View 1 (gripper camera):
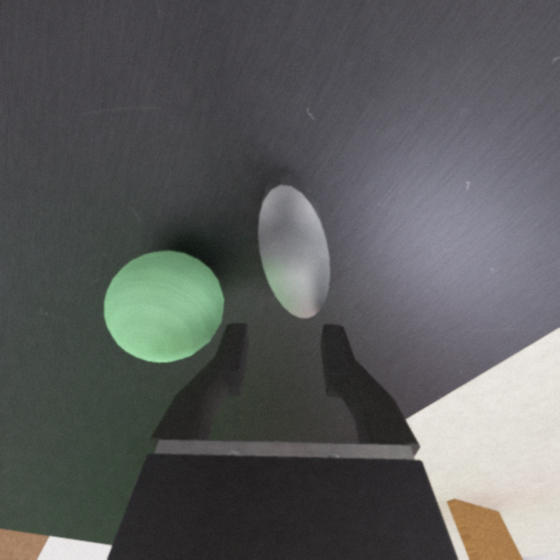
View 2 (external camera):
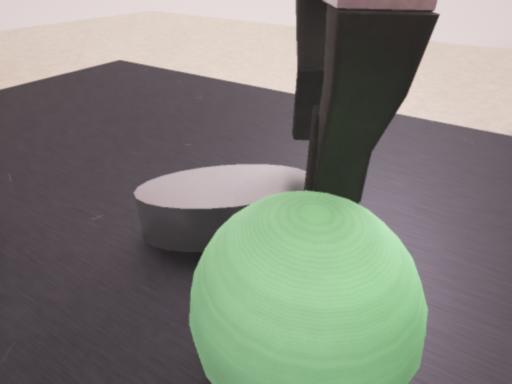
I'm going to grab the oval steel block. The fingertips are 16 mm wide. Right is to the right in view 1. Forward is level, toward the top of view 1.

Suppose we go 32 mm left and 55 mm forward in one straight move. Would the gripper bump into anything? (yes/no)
yes
